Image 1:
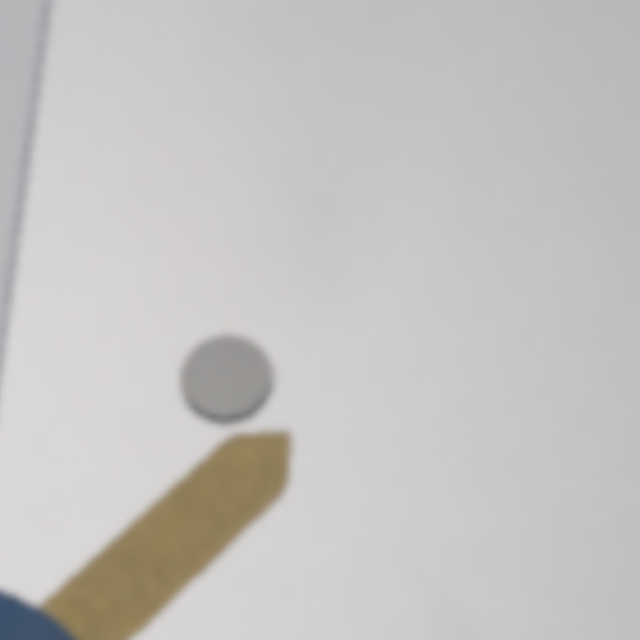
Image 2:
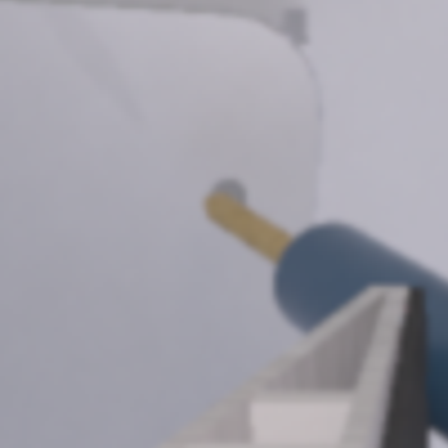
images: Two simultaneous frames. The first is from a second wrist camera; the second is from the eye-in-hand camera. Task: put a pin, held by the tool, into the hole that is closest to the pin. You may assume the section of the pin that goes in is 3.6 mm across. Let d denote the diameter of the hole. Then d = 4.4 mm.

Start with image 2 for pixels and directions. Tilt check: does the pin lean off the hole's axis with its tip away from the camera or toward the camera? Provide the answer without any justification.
away
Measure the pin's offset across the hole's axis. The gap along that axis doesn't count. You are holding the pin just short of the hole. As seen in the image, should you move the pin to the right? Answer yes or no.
Yes
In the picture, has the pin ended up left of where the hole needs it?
Yes
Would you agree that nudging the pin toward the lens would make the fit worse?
Yes
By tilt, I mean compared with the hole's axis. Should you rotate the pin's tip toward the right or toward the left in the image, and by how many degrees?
Toward the right, 20°
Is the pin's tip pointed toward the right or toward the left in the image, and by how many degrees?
Toward the left, 20°
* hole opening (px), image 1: x=226, y=379
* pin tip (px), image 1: x=287, y=436
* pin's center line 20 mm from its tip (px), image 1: x=140, y=572
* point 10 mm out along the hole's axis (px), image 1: x=238, y=438
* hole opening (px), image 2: x=229, y=195
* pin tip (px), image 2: x=205, y=198
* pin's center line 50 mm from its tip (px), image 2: x=373, y=308
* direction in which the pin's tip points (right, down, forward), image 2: [-0.47, -0.26, 0.84]
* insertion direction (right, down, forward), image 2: [-0.13, -0.34, 0.93]
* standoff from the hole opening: 5 mm
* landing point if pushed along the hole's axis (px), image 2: x=207, y=186
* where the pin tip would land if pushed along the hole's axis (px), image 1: x=279, y=406
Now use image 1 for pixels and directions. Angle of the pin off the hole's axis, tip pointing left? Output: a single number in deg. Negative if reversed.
-21
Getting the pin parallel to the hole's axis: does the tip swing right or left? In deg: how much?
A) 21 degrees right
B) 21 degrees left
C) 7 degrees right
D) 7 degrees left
B
